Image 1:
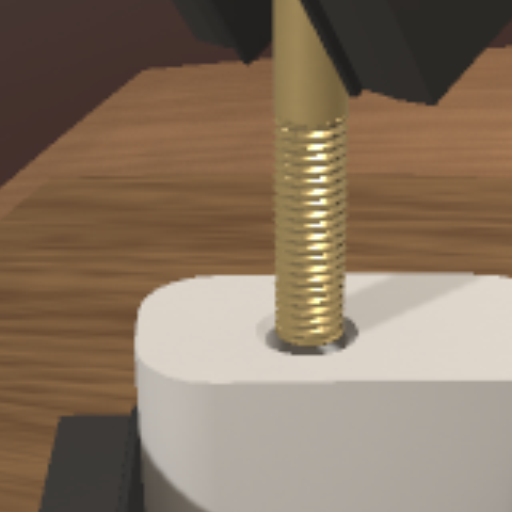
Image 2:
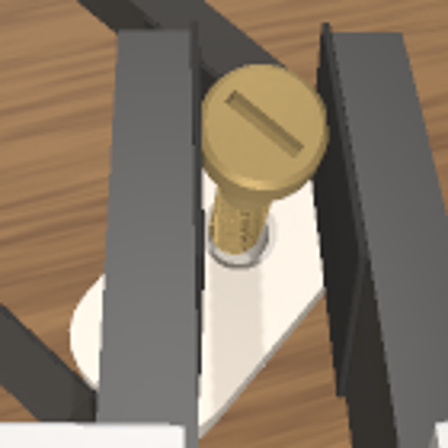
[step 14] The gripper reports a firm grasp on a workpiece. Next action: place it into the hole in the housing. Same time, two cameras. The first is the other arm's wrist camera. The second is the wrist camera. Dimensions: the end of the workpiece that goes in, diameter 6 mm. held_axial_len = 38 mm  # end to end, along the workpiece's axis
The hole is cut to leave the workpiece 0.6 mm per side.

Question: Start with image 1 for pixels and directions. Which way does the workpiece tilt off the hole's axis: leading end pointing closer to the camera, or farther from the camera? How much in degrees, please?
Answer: 0.4° closer
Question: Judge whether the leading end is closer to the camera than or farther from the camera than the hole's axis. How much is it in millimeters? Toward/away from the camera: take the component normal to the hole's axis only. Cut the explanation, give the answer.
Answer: 0.5 mm closer
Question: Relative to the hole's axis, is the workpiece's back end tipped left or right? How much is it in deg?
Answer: 0.5° left
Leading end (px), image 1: (309, 331)
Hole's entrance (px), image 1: (306, 330)
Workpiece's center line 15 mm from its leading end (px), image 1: (310, 166)
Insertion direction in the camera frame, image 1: [0.00, 0.80, 0.61]
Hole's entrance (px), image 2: (239, 231)
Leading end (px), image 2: (234, 229)
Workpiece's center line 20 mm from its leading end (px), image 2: (248, 180)
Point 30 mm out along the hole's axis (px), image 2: (259, 153)
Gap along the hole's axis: 0.2 mm
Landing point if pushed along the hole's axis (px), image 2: (234, 230)
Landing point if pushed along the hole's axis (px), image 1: (309, 333)
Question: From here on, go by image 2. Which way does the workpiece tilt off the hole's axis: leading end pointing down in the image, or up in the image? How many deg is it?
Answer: 0.0°
